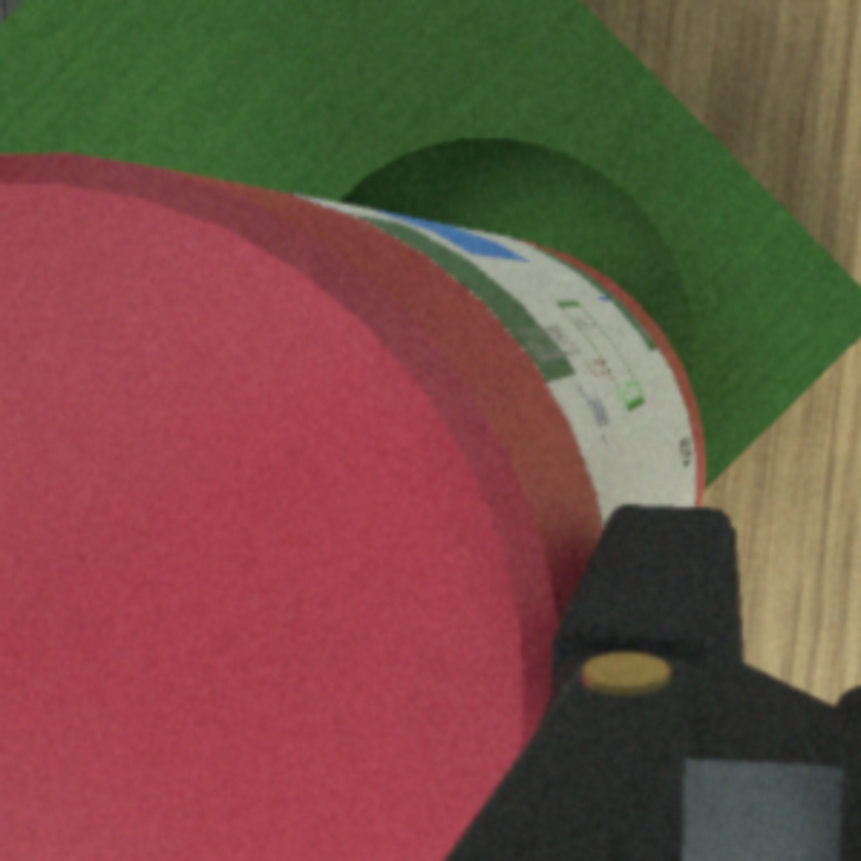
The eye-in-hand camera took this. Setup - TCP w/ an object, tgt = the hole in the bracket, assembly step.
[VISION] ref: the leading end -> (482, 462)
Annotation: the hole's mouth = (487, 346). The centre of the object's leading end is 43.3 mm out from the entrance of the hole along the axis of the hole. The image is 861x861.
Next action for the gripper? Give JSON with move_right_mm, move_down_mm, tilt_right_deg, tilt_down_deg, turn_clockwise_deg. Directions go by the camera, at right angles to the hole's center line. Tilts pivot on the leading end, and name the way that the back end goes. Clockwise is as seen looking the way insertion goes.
{"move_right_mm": -8.1, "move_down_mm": -15.6, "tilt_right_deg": 0, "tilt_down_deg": 0, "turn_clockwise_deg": 0}
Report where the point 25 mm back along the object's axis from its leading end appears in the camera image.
(442, 482)
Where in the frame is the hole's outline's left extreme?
(285, 345)
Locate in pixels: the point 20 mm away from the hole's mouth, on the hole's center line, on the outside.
(461, 349)
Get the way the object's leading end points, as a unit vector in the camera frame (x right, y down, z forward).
[0.05, -0.10, 0.99]
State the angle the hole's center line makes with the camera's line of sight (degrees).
12
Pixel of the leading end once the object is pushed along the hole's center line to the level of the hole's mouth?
(535, 437)
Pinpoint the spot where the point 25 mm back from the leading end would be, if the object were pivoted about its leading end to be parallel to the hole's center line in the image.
(442, 482)
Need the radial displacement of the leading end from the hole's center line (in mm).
18
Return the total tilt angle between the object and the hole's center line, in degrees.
0
